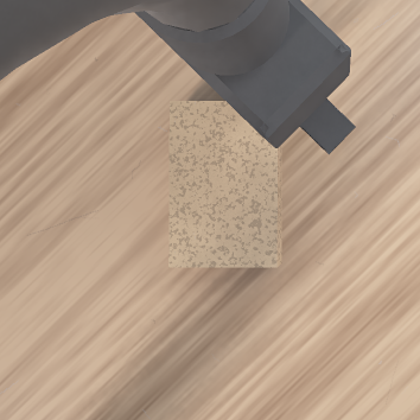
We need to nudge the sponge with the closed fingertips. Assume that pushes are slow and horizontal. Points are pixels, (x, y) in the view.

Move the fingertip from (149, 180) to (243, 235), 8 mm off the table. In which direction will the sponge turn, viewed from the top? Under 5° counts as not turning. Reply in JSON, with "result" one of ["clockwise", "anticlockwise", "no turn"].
{"result": "anticlockwise"}
